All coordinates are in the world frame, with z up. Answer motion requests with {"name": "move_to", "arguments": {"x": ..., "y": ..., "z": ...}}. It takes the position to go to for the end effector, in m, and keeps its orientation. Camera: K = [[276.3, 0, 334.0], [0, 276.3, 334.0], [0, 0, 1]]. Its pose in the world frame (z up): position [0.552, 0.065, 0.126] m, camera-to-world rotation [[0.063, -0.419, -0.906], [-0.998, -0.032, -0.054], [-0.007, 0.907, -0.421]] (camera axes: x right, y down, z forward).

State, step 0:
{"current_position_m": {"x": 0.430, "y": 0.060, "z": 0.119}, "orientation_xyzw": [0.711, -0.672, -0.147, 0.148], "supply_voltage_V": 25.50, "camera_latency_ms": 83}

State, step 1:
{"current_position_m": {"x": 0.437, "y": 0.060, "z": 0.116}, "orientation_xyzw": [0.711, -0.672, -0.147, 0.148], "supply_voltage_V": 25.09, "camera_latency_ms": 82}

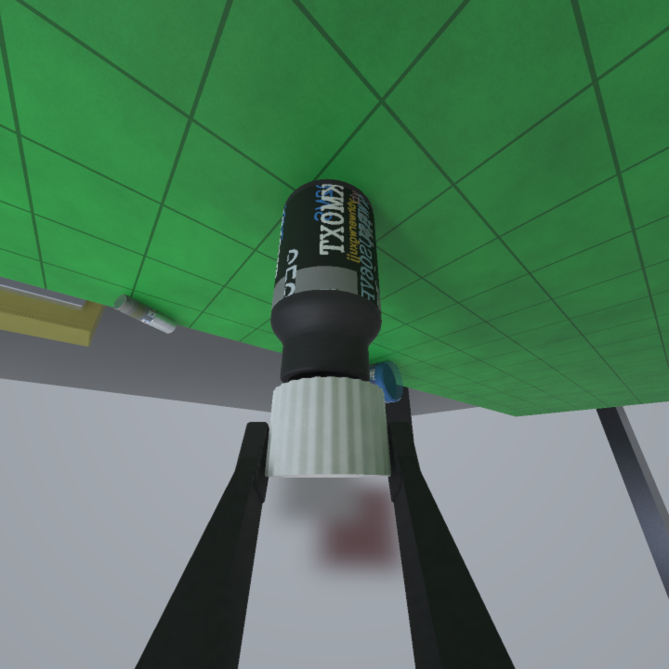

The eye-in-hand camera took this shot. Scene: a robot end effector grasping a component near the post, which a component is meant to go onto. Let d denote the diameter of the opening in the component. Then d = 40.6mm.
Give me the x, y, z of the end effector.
{"x": 0.437, "y": 0.060, "z": 0.116}
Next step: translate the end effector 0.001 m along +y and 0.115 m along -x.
{"name": "move_to", "arguments": {"x": 0.322, "y": 0.061, "z": 0.116}}
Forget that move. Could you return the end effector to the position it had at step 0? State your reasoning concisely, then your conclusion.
Now at {"x": 0.437, "y": 0.060, "z": 0.116}
Move by {"x": -0.007, "y": 0.000, "z": 0.003}
x: 0.437 - 0.007 = 0.430
y: 0.060 + 0.000 = 0.060
z: 0.116 + 0.003 = 0.119
Answer: {"name": "move_to", "arguments": {"x": 0.430, "y": 0.060, "z": 0.119}}
